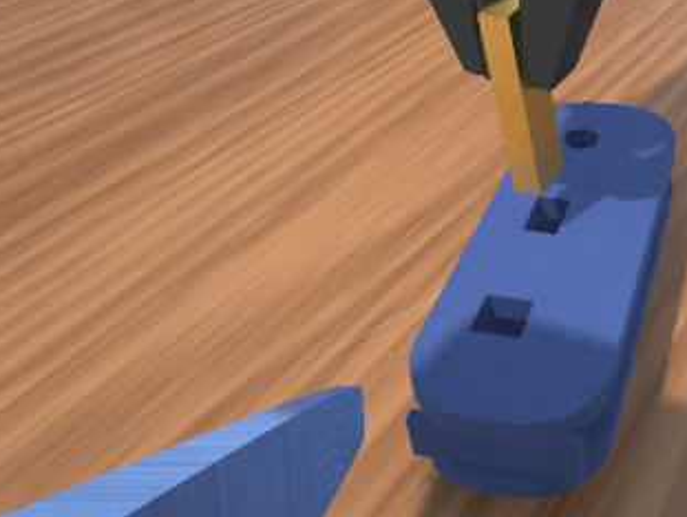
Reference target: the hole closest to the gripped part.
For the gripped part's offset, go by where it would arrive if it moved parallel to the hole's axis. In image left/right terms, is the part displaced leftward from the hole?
Yes
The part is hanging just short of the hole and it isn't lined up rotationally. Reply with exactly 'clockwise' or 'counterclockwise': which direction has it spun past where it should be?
clockwise
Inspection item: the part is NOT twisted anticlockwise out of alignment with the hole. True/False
True
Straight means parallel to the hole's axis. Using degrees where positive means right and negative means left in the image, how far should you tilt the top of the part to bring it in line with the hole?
5.5°
